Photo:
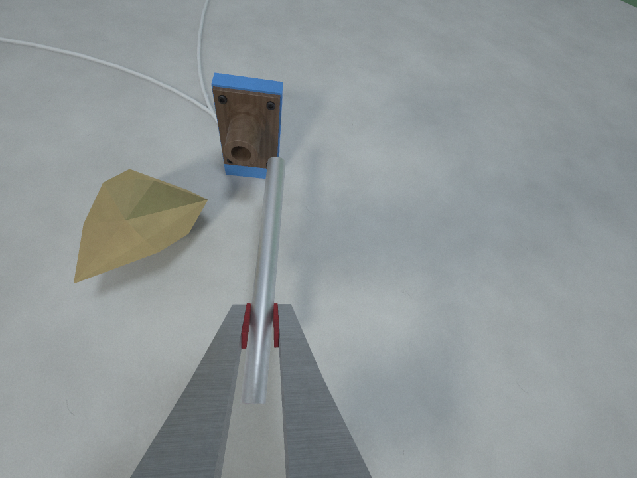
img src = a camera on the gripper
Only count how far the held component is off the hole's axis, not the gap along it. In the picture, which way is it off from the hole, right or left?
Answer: right
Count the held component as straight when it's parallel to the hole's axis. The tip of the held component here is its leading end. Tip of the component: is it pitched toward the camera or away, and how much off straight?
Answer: Toward, 4°
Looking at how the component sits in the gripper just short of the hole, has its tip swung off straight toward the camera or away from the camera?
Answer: Its tip has swung 4° toward the camera.
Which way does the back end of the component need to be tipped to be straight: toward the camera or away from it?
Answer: The back end needs to be tipped toward the camera.
